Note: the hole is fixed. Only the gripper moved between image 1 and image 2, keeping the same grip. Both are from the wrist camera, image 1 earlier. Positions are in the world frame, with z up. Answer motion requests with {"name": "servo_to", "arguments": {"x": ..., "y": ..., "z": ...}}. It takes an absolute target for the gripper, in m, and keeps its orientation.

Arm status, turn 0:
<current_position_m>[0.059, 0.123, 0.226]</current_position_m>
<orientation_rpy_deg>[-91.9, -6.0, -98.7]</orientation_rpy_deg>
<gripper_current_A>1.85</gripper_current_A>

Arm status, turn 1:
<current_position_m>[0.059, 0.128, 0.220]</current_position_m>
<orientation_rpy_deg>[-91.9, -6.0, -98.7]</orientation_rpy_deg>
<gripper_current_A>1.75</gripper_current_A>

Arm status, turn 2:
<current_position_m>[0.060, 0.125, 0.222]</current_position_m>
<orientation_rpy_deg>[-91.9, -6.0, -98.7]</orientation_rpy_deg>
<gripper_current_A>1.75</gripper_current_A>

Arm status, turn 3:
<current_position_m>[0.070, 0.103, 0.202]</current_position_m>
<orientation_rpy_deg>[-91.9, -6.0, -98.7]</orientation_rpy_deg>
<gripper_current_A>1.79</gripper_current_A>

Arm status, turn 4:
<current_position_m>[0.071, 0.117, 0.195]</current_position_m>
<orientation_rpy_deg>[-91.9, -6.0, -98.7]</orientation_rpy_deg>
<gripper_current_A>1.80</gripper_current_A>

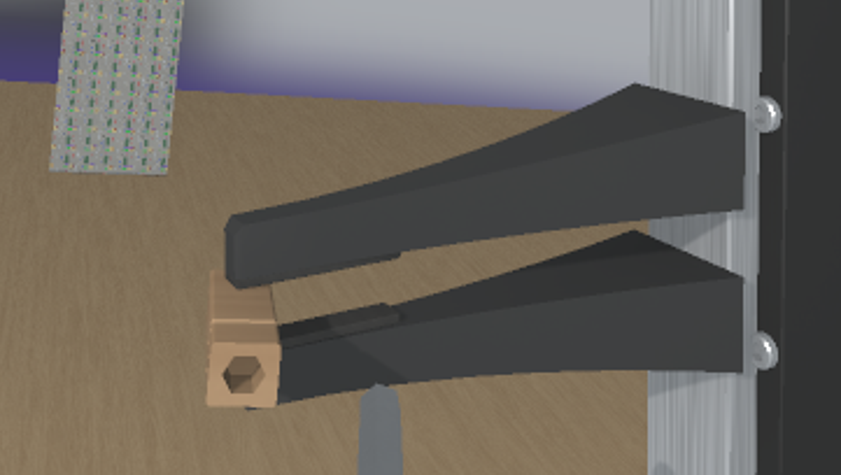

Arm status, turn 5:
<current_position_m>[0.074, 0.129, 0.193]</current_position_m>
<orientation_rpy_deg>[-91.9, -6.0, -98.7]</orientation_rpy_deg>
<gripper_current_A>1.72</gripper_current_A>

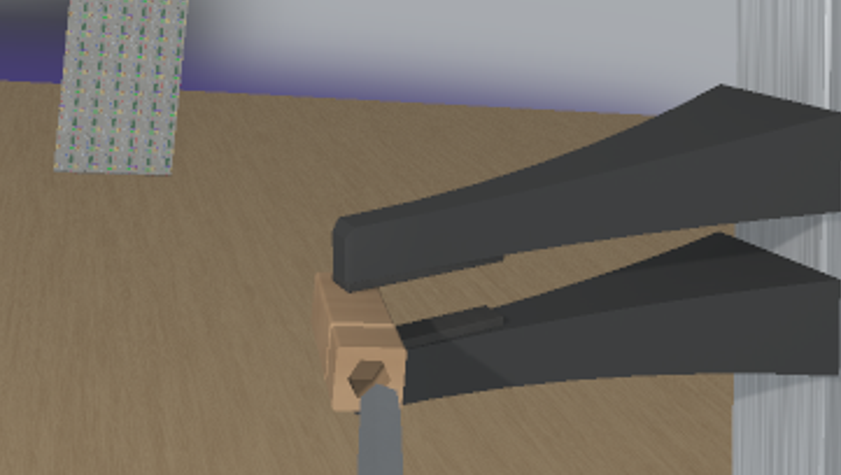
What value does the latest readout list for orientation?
[-91.9, -6.0, -98.7]

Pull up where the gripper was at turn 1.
[0.059, 0.128, 0.220]

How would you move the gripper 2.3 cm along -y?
{"name": "servo_to", "arguments": {"x": 0.074, "y": 0.106, "z": 0.193}}
